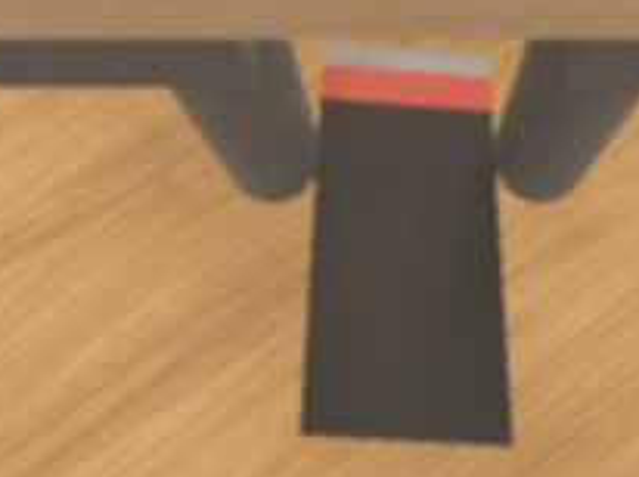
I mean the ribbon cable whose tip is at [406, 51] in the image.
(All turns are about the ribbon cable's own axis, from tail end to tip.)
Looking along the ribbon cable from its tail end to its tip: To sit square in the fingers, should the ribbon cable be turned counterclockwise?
yes
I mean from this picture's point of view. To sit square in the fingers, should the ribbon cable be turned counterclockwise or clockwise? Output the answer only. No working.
counterclockwise
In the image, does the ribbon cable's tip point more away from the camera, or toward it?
away
